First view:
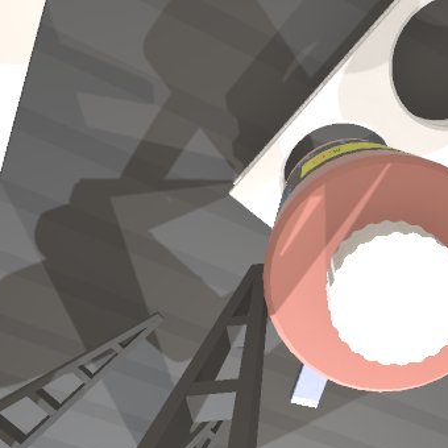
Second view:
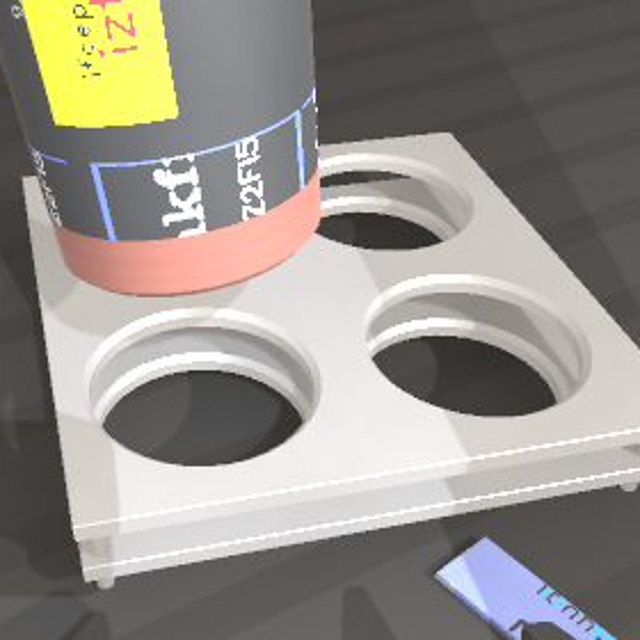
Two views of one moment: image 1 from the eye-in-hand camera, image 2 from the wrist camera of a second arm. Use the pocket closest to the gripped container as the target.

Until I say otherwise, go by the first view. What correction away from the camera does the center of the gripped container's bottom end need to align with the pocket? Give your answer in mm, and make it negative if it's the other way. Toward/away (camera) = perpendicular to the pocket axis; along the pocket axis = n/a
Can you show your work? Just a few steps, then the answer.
The first view: leading end at (350, 208), pocket at (341, 182)
The second view: leading end at (191, 233), pocket at (201, 379)
Let g be the gap along the axis, d the offset away from the first view's camera, and s the offset to the right in the first view
s ≈ 0.6 mm
In the first view it looks 12.9 mm out along the axis: 0.32 g + 0.95 d = 12.9
In the second view it looks 36.3 mm out along the axis: 0.77 g - 0.22 d + 0.61 s = 36.3
Solving: g = 46.1 mm, d = -2.0 mm
Final answer: 2.0

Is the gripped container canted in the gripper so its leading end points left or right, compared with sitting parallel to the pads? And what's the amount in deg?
1° left

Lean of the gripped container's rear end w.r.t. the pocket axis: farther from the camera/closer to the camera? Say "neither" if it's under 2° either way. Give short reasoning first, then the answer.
If it were straight, the gripped container would be seen about 22° from end-on
It's seen about 13° from end-on
Its rear end leans 22 - 13 = 9° closer to the camera, so its leading end points farther from the camera
Final answer: closer
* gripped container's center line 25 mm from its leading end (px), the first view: (356, 220)
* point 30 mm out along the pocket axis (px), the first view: (346, 200)
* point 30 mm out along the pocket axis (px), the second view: (199, 292)
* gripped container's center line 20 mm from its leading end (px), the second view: (176, 150)
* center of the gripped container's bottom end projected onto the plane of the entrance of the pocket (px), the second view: (195, 377)
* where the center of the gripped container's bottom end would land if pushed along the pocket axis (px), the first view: (341, 178)

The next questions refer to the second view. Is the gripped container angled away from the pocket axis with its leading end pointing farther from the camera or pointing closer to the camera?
closer
